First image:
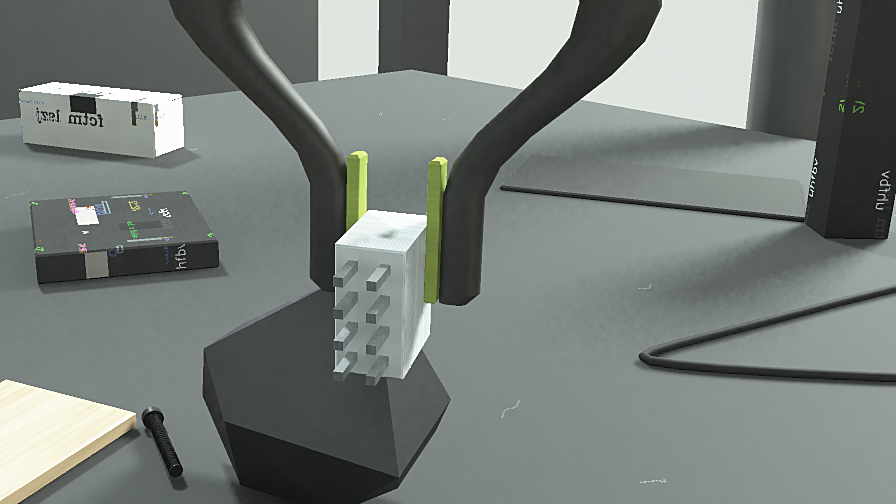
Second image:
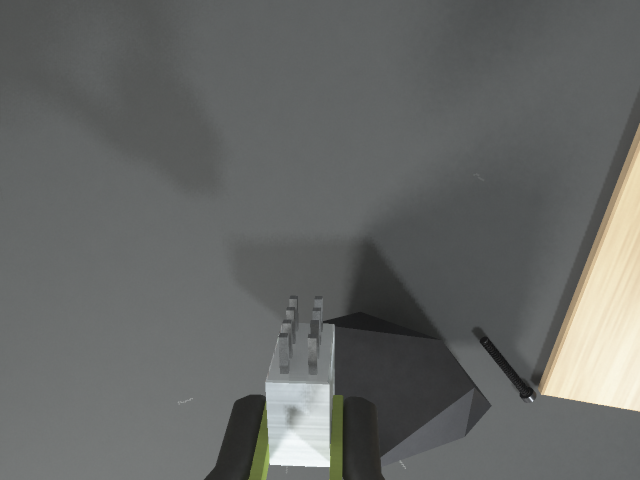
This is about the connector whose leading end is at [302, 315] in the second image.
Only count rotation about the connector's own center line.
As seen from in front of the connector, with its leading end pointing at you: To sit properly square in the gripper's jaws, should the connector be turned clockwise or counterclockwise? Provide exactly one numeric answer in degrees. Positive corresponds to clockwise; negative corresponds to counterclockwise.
-1
